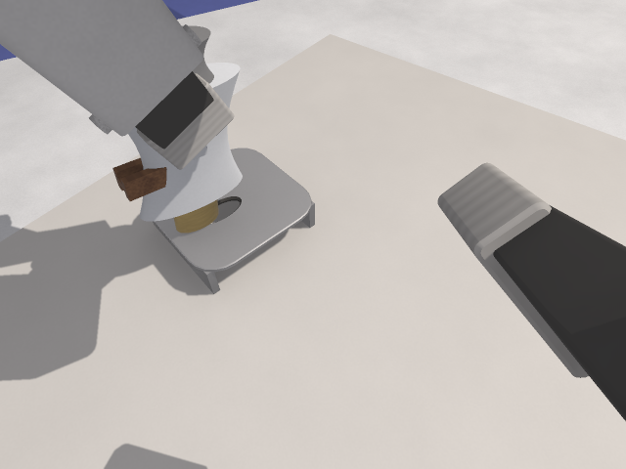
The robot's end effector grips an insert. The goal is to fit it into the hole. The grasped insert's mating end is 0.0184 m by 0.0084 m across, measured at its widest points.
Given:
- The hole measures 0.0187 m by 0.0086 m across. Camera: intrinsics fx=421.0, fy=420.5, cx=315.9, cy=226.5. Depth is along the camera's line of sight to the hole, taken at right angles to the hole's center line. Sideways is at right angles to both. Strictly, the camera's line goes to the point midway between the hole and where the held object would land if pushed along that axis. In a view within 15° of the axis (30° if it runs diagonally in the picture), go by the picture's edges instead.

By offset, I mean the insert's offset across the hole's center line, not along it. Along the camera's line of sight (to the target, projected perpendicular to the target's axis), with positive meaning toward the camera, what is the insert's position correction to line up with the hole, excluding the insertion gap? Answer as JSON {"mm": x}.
{"mm": -3.9}
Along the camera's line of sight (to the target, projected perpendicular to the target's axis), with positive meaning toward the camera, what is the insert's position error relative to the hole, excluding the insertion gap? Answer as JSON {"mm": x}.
{"mm": 3.9}
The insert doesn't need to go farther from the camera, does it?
Yes, it does.
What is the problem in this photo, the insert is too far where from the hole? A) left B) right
A
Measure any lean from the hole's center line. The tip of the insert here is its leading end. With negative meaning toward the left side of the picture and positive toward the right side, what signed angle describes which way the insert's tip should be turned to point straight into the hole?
+6°
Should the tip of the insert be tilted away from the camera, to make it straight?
No
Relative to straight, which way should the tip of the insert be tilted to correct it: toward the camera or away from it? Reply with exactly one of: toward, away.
toward
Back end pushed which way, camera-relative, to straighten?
Away from the camera.
